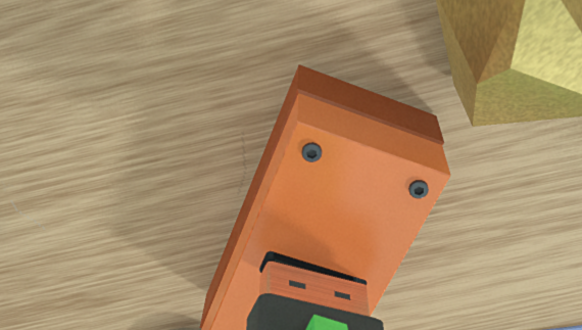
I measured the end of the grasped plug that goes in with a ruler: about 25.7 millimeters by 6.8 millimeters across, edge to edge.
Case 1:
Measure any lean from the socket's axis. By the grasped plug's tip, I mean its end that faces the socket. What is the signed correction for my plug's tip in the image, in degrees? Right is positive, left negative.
2°

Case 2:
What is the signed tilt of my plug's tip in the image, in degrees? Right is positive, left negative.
-2°

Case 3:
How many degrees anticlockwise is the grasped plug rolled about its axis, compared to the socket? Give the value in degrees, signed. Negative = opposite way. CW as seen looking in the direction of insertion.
-1

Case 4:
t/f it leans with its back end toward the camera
false

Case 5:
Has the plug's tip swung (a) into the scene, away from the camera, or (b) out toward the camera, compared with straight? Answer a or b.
b

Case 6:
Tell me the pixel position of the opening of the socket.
[313, 276]

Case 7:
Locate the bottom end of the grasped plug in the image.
[313, 281]

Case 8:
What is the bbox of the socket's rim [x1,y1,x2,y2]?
[257, 249, 368, 301]

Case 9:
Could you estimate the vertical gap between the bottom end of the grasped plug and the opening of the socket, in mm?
1.6 mm
